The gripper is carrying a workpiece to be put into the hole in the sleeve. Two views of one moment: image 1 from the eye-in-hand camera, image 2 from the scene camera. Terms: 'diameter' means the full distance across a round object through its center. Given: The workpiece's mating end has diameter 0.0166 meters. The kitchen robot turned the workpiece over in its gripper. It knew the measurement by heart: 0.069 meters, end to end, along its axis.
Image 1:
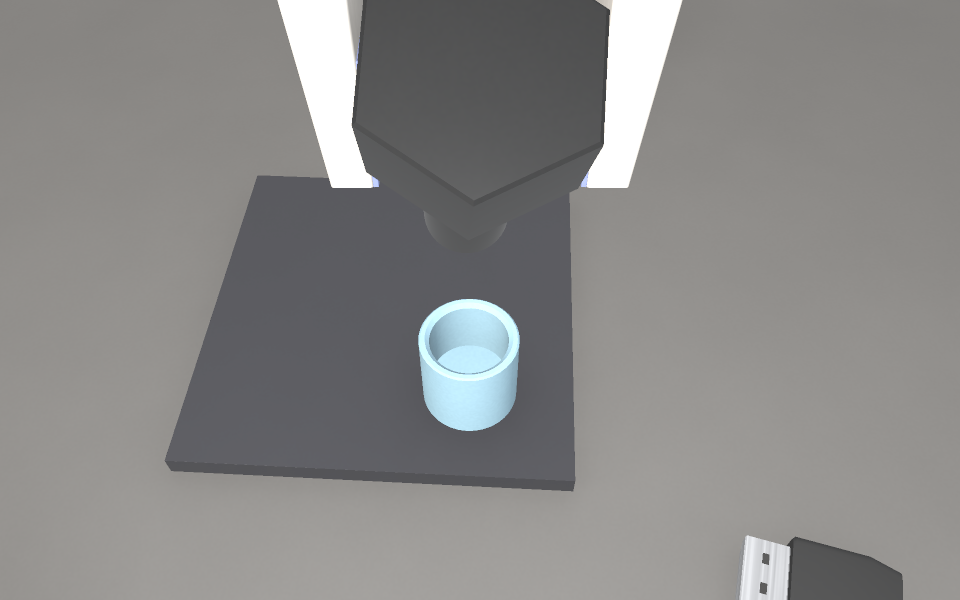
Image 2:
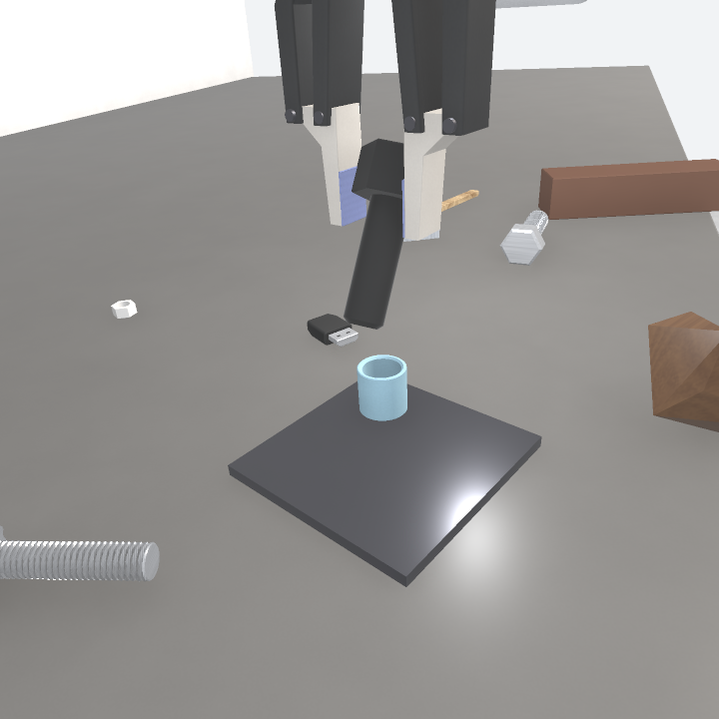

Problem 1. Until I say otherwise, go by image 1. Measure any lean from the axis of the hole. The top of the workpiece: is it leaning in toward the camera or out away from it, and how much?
In toward the camera, 30 degrees
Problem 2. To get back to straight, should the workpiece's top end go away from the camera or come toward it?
Away
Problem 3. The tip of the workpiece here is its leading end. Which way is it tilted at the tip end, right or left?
left
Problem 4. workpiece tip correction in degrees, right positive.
2
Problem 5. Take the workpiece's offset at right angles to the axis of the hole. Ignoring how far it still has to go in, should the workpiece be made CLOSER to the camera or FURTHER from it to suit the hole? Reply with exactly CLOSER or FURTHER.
CLOSER
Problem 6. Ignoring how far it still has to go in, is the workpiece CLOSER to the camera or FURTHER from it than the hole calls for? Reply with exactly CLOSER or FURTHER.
FURTHER
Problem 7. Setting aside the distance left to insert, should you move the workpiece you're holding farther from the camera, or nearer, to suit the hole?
Nearer
